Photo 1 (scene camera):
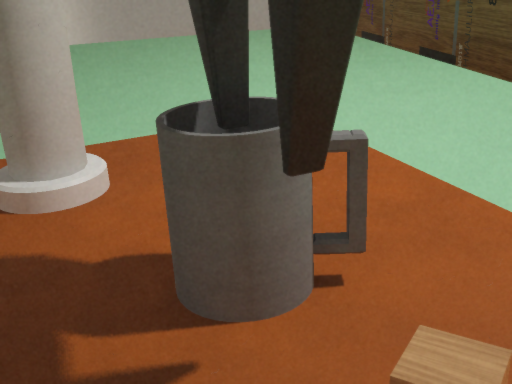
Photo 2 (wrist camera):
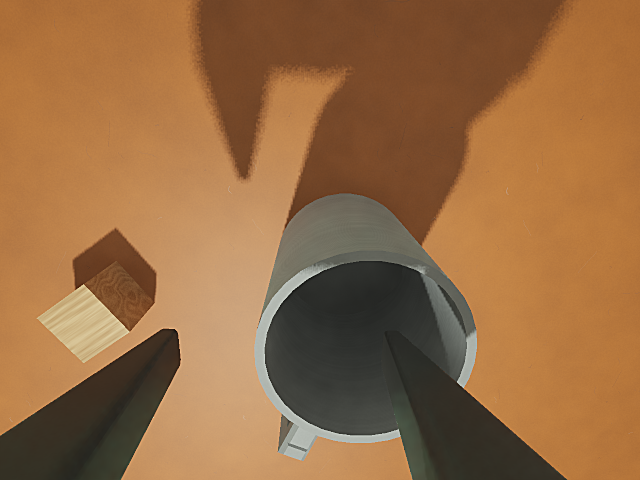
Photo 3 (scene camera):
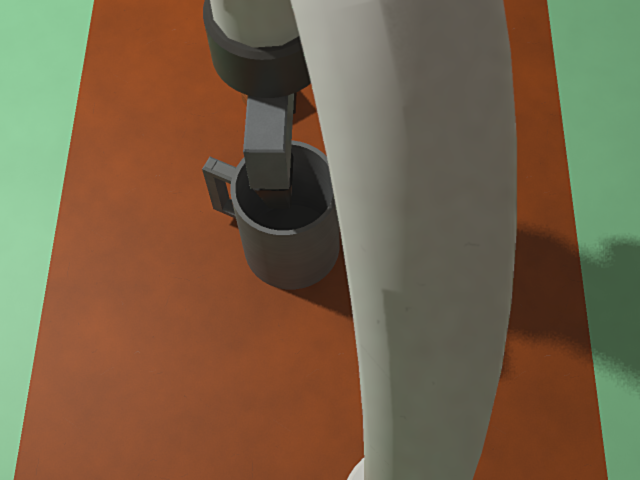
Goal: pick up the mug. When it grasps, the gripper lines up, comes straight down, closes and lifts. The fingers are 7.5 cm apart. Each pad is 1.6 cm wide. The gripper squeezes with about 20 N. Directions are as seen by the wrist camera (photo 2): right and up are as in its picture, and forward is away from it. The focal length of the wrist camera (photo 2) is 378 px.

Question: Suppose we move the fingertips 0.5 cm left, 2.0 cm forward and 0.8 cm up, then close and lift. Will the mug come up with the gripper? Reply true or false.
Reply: true

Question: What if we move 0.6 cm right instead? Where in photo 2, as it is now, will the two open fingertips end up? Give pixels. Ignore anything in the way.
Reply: (194, 346) and (397, 348)

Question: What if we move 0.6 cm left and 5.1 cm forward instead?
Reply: (205, 317) and (353, 319)

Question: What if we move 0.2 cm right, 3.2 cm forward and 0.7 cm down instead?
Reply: (210, 343) and (375, 344)

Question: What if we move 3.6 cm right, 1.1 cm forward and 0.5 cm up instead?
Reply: (280, 325) and (467, 327)

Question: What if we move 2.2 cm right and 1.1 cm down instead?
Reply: (239, 376) and (441, 377)

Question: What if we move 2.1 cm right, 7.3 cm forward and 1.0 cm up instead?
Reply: (264, 291) and (397, 292)

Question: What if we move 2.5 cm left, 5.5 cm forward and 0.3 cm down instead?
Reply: (171, 321) and (316, 323)

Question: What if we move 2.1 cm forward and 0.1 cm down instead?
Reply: (197, 334) and (374, 335)
